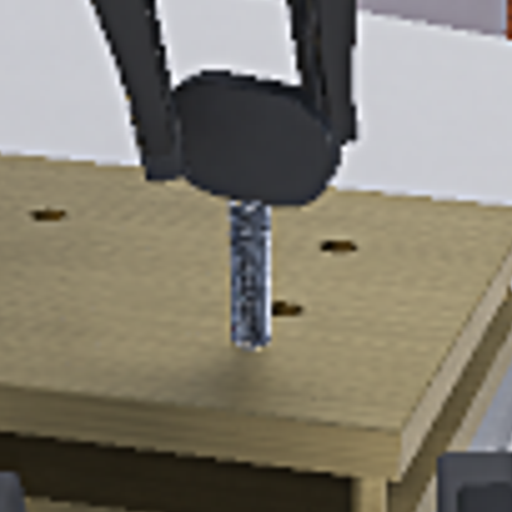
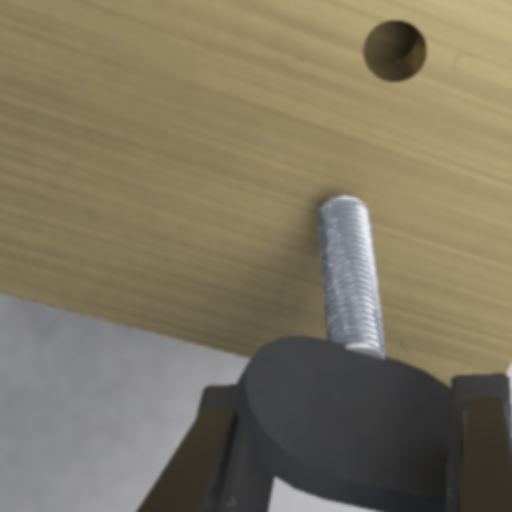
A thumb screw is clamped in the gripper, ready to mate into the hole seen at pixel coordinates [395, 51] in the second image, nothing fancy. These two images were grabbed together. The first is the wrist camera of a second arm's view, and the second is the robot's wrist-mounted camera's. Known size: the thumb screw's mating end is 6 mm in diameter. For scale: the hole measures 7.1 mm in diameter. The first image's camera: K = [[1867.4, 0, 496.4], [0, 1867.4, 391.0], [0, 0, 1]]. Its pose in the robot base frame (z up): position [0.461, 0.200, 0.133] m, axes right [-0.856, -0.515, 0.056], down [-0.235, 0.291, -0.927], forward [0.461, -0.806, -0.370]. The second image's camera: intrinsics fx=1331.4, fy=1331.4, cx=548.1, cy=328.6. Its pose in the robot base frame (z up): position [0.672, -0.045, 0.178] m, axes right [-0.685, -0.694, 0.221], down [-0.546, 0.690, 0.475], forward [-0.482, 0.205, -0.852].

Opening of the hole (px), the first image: (281, 309)
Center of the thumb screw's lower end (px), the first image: (250, 338)
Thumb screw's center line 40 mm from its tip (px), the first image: (248, 96)
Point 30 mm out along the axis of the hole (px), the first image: (284, 123)
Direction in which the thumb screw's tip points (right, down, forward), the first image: [-0.07, 0.80, 0.59]
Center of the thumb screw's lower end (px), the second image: (343, 215)
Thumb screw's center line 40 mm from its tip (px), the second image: (368, 480)
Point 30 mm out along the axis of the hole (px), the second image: (435, 148)
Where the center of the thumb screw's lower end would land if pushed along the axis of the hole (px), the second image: (342, 207)
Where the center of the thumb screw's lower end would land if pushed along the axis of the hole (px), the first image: (250, 351)
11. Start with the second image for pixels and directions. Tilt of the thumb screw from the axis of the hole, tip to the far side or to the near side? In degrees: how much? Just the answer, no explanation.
Near side, 13.7 degrees
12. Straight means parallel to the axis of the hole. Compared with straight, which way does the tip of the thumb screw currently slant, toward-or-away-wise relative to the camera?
Toward the camera
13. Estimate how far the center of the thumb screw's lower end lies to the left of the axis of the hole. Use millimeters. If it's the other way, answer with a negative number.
10.9
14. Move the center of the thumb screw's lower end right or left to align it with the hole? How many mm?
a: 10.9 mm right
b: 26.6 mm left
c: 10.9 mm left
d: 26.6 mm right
a
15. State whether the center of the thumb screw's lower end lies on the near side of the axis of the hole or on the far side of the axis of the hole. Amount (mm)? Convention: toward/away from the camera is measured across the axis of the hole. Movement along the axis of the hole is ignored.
Far side, 16.3 mm
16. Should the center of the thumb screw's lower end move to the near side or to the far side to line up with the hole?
Near side
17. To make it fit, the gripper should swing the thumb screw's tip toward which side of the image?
Left
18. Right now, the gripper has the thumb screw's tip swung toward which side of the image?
Right
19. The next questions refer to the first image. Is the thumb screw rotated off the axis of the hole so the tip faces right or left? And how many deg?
Right, 0.6 degrees
